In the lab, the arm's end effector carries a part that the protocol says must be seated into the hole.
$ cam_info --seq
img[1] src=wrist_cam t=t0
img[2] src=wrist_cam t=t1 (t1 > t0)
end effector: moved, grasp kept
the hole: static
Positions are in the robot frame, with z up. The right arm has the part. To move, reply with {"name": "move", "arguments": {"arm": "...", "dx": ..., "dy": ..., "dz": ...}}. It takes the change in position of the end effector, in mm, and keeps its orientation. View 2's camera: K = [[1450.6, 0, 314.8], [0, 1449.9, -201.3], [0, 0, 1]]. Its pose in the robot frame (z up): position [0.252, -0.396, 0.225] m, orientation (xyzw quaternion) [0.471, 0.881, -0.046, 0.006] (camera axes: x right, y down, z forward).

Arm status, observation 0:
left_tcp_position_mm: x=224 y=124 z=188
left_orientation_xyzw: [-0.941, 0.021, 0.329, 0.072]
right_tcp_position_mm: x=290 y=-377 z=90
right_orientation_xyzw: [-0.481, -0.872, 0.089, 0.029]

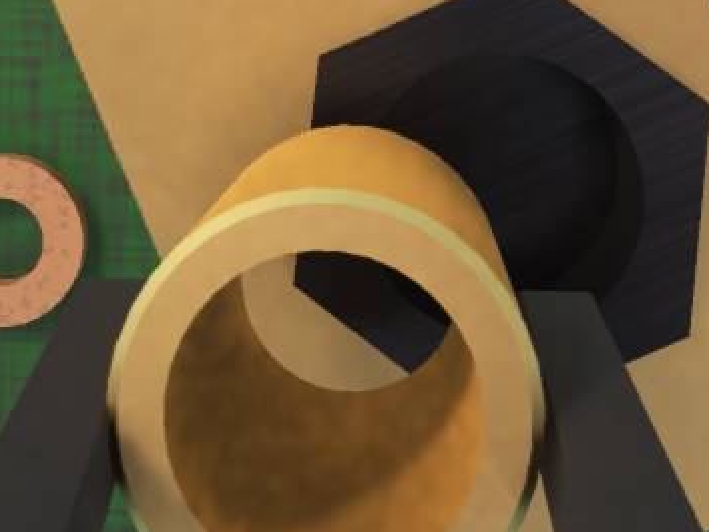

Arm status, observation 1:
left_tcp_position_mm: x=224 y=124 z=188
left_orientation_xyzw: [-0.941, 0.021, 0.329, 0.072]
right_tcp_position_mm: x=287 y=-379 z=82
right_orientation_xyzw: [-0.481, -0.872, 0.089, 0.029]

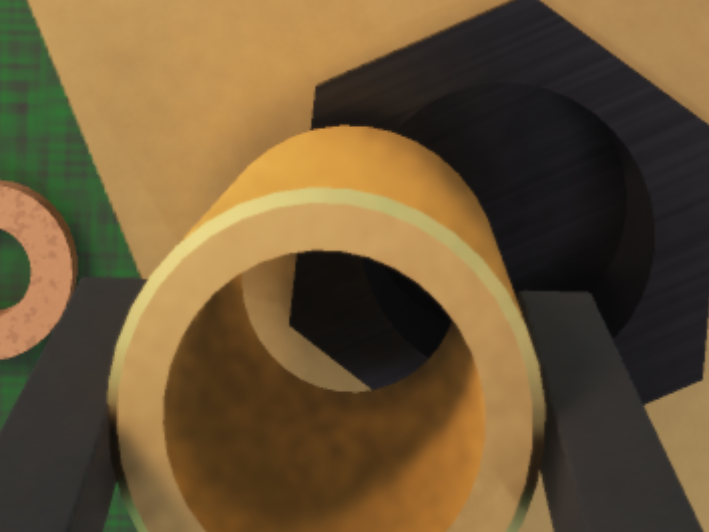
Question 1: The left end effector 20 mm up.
{"name": "move", "arguments": {"arm": "left", "dx": 0, "dy": 0, "dz": 20}}

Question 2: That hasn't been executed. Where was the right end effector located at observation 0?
x=290 y=-377 z=90
